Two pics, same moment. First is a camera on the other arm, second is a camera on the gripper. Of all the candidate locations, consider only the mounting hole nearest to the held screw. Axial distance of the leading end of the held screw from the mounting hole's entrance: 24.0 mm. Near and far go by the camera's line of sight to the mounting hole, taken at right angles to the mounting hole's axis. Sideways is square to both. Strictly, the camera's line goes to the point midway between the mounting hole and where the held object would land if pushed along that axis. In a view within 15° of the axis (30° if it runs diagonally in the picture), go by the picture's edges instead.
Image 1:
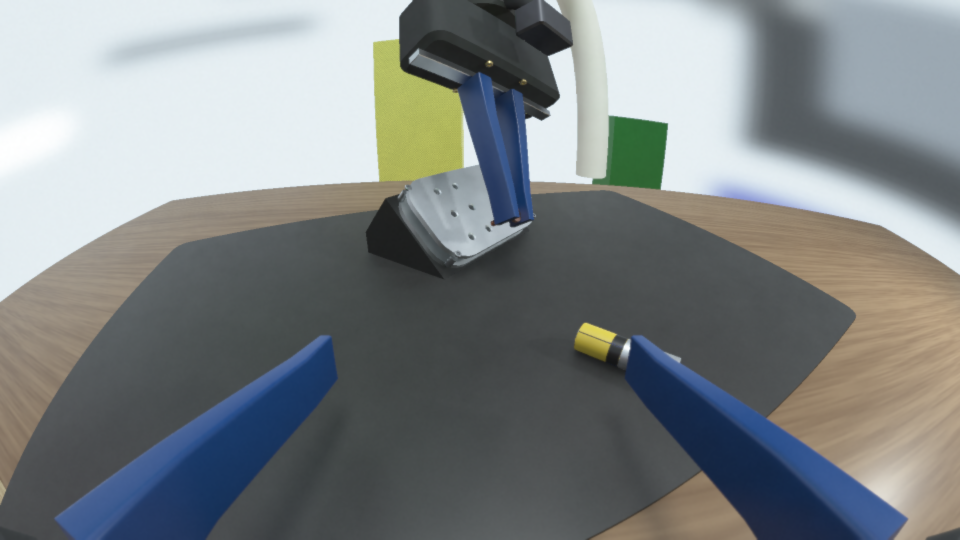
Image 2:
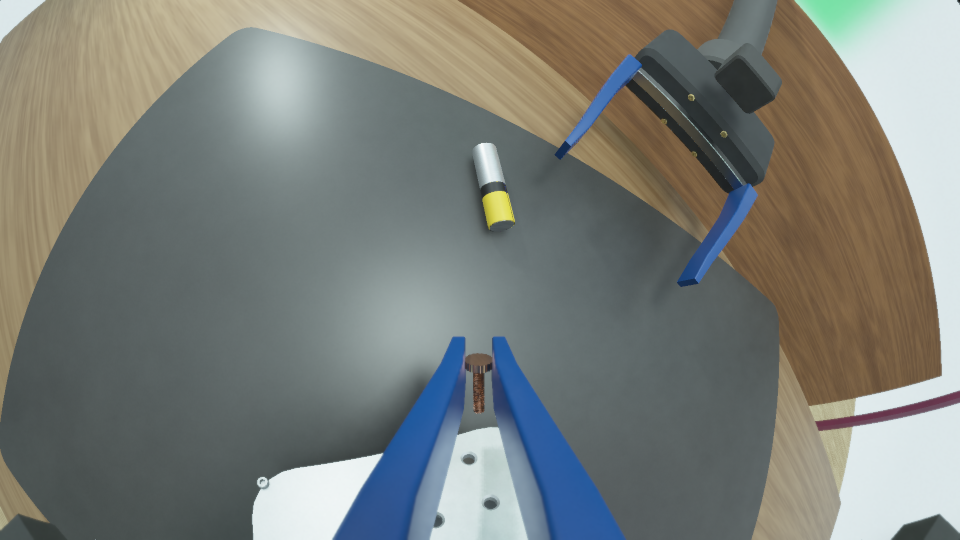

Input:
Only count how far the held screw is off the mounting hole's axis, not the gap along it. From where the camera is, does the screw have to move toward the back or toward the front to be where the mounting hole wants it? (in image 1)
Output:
back

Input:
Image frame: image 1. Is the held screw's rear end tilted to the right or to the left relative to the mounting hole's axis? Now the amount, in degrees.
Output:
Unclear from this view: somewhere between 17° left and 32° right. I'd look again from closer, or from another side.

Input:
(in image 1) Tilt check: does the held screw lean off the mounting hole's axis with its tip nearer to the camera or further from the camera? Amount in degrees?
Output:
Can't tell exactly from this view: somewhere between 1° further and 49° further. A closer look or another angle would help.

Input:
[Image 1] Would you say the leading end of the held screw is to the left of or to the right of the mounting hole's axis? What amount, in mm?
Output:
Right, 3.7 mm
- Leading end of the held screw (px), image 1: (492, 223)
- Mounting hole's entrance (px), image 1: (472, 236)
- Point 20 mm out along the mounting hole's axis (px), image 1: (488, 219)
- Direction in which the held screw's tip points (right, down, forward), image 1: [-0.67, 0.20, 0.71]
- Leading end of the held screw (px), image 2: (478, 410)
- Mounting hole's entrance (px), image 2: (469, 458)
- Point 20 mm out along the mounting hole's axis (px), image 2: (471, 430)
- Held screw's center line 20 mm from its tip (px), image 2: (478, 361)
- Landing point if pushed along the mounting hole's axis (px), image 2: (475, 445)
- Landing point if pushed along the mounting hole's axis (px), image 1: (472, 243)
